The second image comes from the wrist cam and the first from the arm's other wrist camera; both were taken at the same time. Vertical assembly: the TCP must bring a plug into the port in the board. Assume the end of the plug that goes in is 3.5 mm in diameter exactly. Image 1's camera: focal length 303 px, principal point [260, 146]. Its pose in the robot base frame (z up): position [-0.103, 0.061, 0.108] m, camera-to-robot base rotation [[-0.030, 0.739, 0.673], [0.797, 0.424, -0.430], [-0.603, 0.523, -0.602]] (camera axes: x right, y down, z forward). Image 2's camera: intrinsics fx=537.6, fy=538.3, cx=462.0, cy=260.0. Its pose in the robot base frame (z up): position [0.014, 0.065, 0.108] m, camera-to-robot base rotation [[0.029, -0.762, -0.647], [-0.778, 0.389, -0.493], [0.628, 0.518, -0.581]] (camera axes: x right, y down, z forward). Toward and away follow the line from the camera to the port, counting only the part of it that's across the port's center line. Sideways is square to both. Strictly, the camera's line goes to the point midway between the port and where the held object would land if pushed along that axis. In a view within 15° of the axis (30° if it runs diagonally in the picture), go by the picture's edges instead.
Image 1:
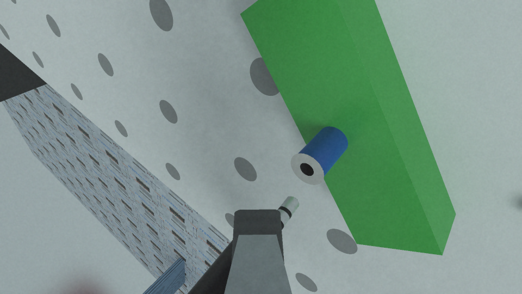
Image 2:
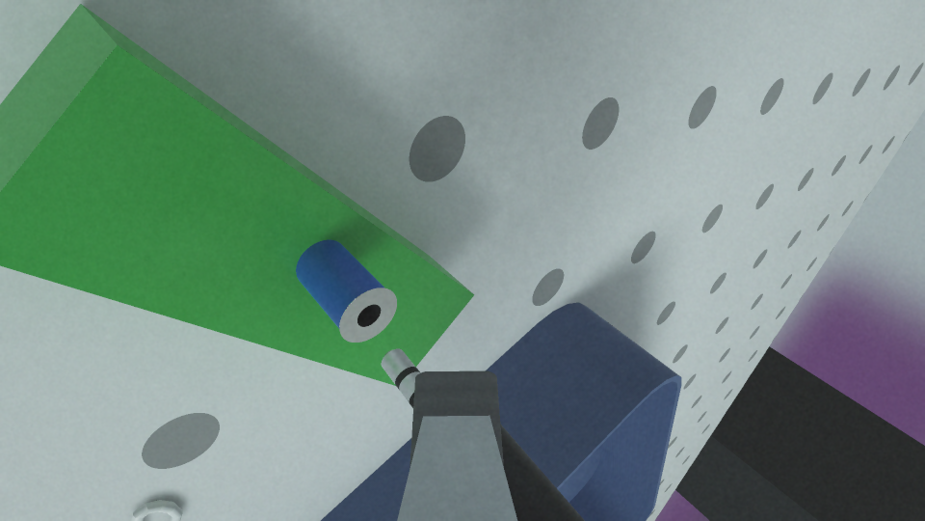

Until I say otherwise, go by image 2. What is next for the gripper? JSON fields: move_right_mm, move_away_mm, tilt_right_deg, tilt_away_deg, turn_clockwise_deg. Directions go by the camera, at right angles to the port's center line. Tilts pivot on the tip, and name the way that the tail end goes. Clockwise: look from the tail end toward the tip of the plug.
{"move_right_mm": 1.6, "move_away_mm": 2.2, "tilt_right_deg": 3, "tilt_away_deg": 1, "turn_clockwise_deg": 0}

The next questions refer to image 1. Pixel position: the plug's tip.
[294, 200]

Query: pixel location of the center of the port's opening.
[306, 169]

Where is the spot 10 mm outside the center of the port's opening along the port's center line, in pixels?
[285, 192]

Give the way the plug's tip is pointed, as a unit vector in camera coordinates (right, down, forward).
[0.56, -0.55, 0.62]

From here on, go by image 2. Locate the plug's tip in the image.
[390, 356]

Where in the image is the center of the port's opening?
[369, 315]

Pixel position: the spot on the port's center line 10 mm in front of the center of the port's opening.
[406, 356]

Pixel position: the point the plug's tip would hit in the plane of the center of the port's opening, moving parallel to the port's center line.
[354, 315]

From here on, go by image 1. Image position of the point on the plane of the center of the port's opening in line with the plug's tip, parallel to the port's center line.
[313, 177]
